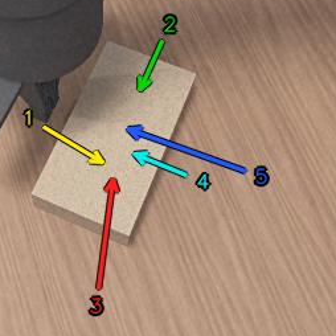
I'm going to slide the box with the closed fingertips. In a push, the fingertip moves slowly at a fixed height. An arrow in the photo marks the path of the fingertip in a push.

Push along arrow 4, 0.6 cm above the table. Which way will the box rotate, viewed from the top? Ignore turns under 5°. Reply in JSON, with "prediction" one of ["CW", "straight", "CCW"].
{"prediction": "straight"}
